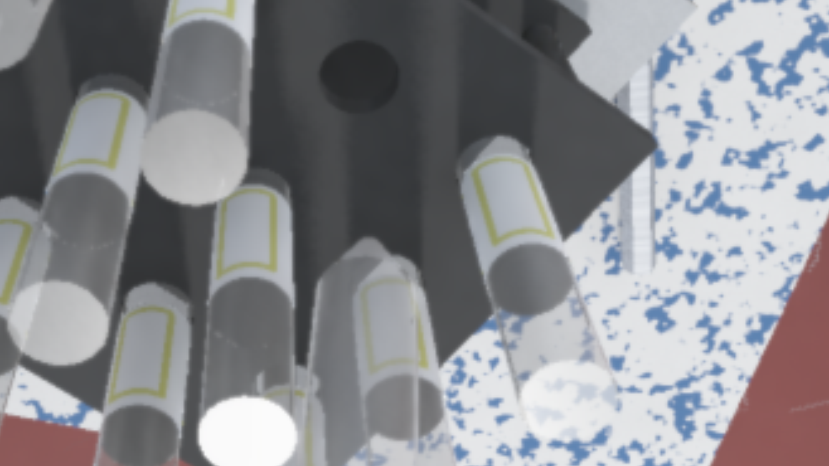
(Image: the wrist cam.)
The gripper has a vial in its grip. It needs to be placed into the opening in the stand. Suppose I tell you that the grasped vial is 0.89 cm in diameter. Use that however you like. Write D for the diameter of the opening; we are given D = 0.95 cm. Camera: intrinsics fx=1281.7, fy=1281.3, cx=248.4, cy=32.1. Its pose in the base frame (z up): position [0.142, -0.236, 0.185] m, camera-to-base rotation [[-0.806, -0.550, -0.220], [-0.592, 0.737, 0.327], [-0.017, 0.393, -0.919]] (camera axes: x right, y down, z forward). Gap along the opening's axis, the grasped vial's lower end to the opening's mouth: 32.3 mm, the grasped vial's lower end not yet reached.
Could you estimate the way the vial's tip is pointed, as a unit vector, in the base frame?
[-0.07, -0.07, -1.00]
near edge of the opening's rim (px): (354, 40)
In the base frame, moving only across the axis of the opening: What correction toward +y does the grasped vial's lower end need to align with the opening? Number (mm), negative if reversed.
-2.5
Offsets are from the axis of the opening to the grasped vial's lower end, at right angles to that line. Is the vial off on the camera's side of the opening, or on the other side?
the other side
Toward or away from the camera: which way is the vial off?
Away from the camera
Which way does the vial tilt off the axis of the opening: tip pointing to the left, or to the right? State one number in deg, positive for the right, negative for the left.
6
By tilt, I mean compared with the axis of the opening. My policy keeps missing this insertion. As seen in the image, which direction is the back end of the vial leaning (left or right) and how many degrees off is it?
Left, 6 degrees
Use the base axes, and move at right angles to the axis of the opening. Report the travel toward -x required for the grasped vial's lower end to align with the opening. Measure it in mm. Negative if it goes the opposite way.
-0.7
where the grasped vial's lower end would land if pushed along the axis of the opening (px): (350, 96)
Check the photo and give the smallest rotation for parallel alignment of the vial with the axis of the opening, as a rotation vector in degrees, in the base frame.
[4, -4, 0]
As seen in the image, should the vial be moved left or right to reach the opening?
Right
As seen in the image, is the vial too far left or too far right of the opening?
Too far left
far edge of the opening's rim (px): (363, 113)
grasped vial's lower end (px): (369, 247)
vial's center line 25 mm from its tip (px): (359, 431)
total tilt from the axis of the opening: 6 degrees
